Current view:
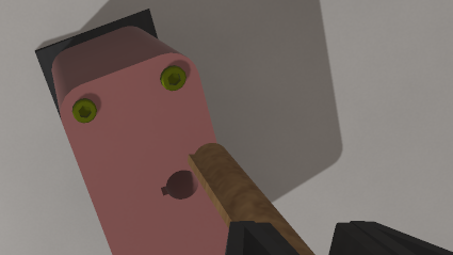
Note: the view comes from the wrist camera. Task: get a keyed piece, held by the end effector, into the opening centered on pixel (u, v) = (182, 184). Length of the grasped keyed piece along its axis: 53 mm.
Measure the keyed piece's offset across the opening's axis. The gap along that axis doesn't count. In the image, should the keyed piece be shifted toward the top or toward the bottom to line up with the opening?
Toward the bottom

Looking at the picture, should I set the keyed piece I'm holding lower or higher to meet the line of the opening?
lower

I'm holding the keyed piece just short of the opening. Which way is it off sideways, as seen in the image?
Right.

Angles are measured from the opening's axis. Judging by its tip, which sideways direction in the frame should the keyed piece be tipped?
Left

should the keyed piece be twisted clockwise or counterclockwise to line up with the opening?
counterclockwise
